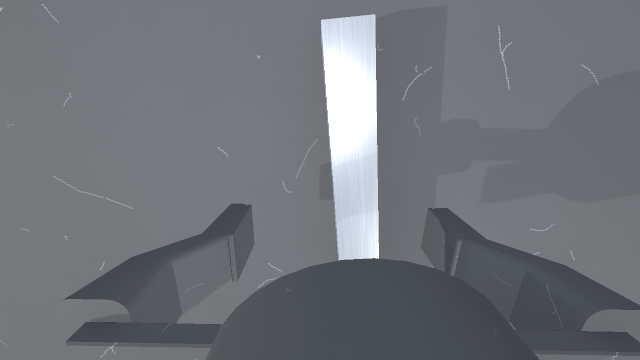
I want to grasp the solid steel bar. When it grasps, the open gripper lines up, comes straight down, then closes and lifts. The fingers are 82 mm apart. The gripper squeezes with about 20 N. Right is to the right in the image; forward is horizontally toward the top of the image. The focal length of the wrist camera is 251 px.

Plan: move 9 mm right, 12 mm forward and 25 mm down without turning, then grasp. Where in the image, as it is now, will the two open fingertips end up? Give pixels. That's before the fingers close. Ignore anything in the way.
[279, 184] and [425, 187]

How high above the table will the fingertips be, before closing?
6 mm

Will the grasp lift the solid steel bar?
Yes

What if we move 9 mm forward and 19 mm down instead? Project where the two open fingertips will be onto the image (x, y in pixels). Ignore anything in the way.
[260, 192] and [412, 195]

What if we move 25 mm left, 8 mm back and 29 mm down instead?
[224, 212] and [361, 215]

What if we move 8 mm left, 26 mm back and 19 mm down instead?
[251, 248] and [391, 251]
